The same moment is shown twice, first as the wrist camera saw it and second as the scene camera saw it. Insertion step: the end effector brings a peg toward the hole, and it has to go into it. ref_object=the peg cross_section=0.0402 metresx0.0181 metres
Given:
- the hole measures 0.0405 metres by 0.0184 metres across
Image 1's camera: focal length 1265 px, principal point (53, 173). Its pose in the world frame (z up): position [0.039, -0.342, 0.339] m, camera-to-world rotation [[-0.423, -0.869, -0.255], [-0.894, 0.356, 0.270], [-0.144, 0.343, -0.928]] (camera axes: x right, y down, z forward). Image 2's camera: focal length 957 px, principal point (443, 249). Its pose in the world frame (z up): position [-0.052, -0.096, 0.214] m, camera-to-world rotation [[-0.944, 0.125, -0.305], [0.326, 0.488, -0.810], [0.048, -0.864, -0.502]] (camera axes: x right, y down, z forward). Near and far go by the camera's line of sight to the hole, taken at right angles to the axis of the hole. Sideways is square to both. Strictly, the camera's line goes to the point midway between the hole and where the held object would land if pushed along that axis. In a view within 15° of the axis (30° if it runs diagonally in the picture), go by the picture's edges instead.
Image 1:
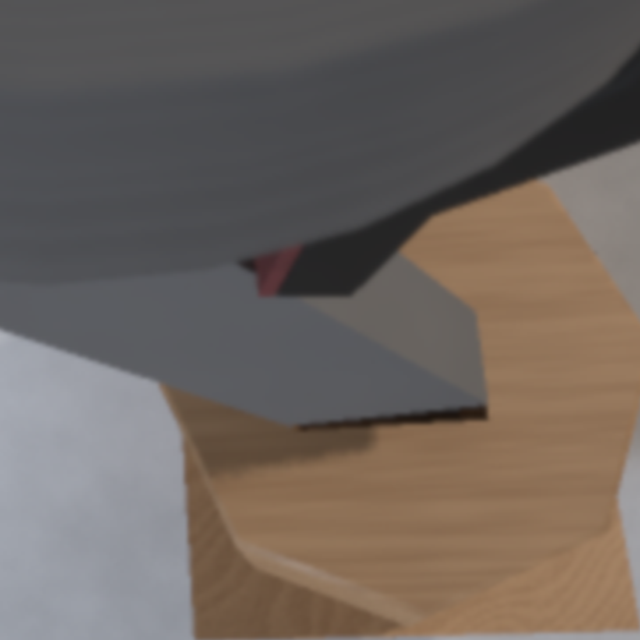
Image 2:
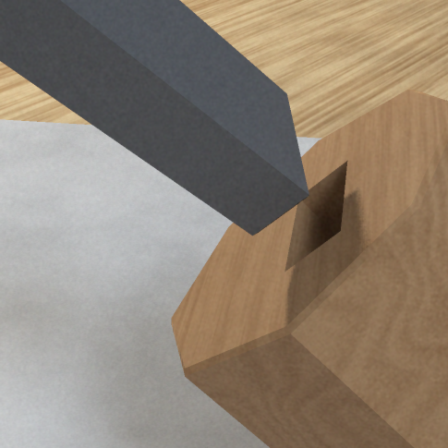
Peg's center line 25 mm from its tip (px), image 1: (338, 349)
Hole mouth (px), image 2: (318, 212)
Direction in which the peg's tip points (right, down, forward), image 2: [0.55, 0.47, 0.69]
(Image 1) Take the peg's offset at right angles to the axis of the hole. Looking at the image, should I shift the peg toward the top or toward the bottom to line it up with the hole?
Shift it toward the top of the image.
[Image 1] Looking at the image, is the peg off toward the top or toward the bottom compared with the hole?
It's off toward the bottom of the image.
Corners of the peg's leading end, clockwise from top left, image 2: (243, 135), (287, 101), (307, 196), (259, 232)
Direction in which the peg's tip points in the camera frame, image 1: [0.52, 0.28, 0.80]
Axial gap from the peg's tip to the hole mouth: 18 mm
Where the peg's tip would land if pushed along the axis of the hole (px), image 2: (321, 212)
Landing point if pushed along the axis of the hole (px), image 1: (379, 388)
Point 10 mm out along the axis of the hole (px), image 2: (292, 186)
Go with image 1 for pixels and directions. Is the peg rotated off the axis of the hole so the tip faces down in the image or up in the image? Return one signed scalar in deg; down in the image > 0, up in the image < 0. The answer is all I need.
-1.3
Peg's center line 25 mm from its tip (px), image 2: (202, 108)
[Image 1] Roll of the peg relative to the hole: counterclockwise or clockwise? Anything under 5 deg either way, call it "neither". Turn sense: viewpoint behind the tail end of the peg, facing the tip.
neither
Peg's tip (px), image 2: (273, 164)
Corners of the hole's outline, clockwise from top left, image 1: (283, 346), (476, 333), (489, 420), (291, 431)
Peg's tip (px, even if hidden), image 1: (381, 370)
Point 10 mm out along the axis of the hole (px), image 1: (385, 372)
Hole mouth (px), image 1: (383, 382)
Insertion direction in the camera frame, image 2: [0.62, 0.67, 0.42]
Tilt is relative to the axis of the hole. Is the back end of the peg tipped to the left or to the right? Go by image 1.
left
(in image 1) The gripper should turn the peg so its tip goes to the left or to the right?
So the tip goes to the left.
